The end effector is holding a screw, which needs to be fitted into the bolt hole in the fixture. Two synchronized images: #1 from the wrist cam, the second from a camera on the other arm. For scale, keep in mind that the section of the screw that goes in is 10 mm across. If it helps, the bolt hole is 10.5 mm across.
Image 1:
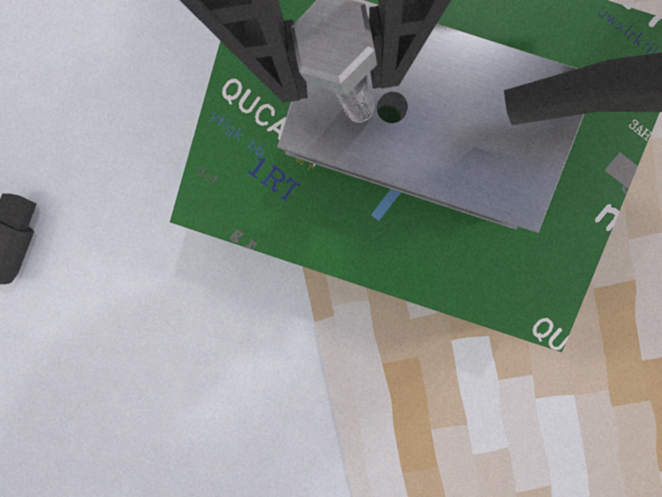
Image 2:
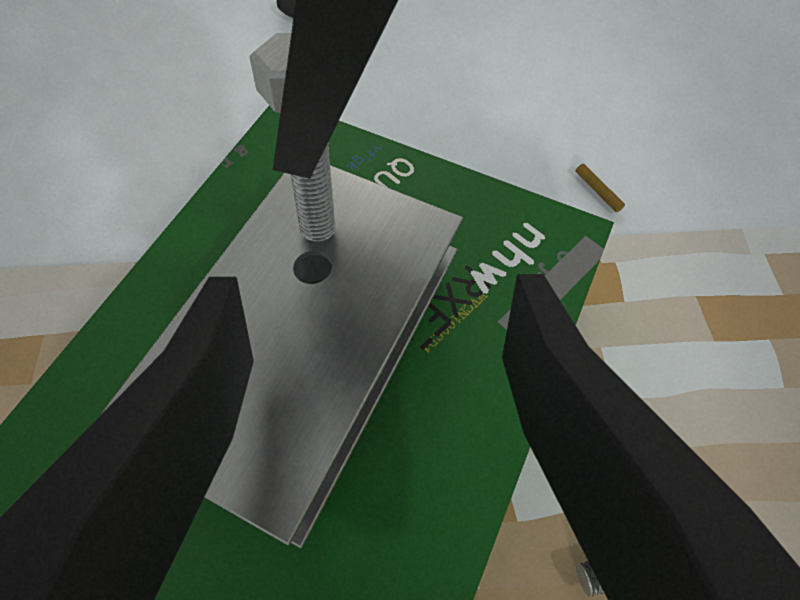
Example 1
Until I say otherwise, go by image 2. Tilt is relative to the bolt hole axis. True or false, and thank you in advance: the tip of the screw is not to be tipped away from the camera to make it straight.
False
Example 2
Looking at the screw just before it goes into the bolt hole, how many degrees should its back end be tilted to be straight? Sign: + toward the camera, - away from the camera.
+7°
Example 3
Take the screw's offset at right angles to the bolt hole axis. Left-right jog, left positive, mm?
4.0 mm
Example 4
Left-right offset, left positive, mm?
-4.0 mm
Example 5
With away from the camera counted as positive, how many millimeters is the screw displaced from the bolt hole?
10.2 mm
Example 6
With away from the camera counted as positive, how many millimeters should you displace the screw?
-10.2 mm
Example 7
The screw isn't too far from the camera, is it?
Yes, it is.
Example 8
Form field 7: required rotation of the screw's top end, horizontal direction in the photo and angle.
Left, 4°
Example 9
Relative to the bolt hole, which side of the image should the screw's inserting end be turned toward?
Right
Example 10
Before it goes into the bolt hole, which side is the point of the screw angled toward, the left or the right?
It's angled toward the left.
